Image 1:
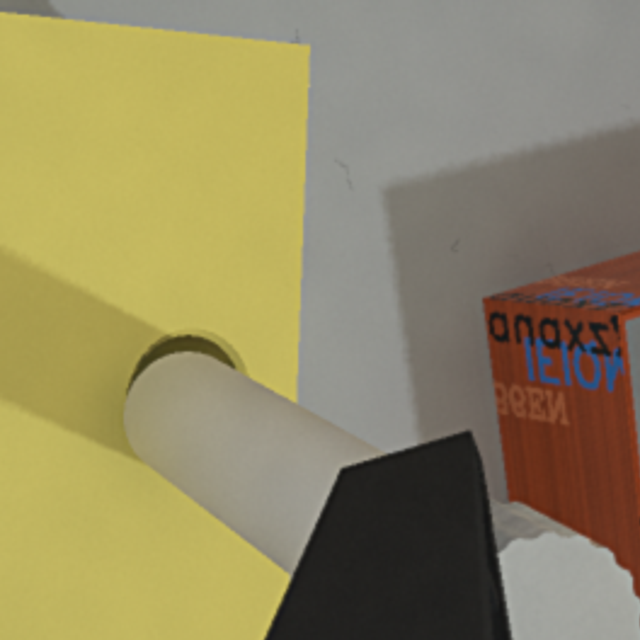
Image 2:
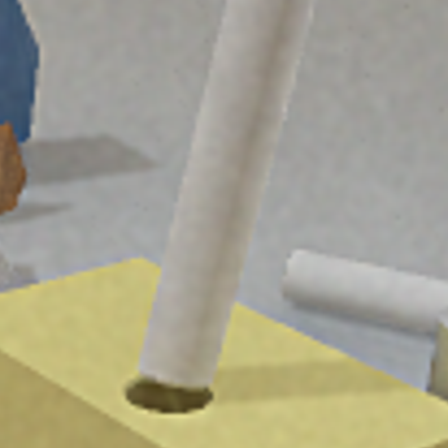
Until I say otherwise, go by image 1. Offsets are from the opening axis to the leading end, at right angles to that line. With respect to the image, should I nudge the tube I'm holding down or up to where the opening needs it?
up
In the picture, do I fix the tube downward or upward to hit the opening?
Fix it upward in the picture.
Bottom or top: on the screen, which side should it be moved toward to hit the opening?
top
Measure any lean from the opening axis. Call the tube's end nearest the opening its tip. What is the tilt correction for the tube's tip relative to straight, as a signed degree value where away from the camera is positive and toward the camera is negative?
-13°
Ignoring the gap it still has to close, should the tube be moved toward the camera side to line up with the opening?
No
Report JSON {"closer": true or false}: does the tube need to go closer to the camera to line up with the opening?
{"closer": false}
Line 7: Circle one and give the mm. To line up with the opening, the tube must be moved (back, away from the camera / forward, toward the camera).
Back, away from the camera, 2.0 mm
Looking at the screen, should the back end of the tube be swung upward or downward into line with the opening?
upward
